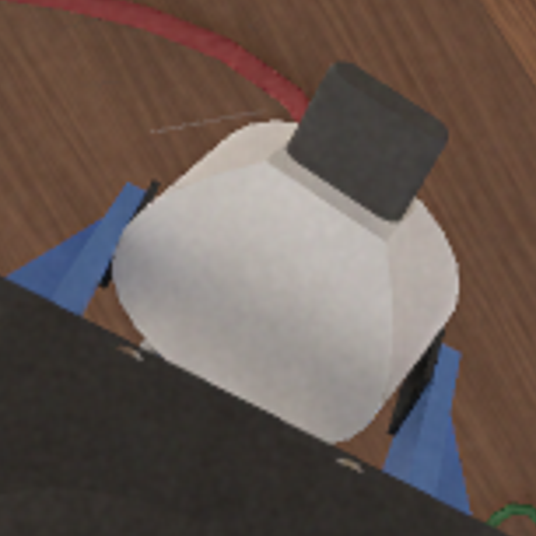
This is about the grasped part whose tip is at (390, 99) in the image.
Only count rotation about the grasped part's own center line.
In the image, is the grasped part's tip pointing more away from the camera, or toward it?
Toward
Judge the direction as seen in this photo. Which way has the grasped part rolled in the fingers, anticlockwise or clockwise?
Clockwise
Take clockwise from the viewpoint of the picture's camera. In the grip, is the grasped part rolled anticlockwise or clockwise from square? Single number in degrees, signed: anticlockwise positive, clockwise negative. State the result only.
-12
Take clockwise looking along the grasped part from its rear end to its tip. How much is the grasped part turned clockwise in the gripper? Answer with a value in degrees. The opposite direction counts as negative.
-12
